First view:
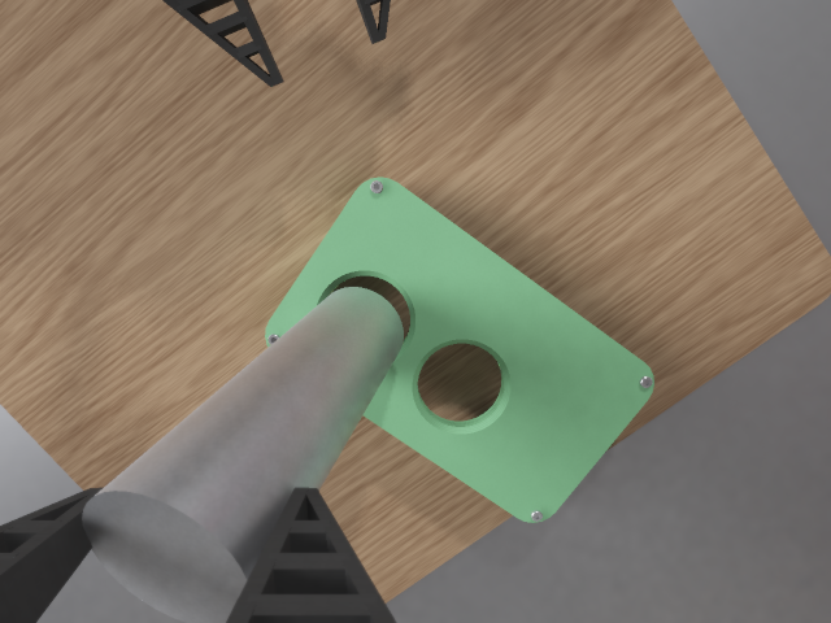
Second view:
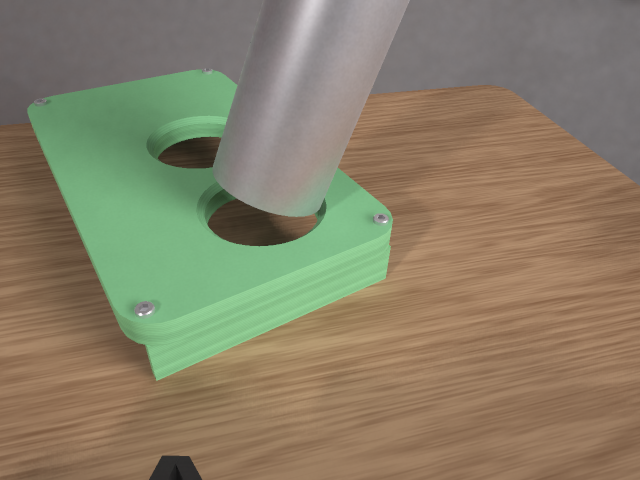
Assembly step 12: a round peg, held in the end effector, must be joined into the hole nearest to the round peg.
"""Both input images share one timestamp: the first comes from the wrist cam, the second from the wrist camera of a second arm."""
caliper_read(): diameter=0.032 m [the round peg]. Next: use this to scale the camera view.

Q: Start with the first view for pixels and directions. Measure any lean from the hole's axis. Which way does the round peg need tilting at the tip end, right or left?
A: Left
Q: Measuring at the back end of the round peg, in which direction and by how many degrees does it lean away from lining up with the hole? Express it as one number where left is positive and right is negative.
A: +14°
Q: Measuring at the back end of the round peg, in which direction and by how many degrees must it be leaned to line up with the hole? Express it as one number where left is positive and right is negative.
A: -14°
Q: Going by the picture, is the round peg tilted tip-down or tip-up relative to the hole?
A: tip-up
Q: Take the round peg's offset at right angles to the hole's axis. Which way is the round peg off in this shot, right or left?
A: It's off to the left.
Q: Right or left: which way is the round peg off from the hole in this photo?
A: It's off to the left.
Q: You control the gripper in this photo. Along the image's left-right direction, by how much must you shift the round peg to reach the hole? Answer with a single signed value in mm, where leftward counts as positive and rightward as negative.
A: -1 mm
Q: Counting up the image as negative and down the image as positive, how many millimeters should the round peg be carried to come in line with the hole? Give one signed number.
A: -2 mm
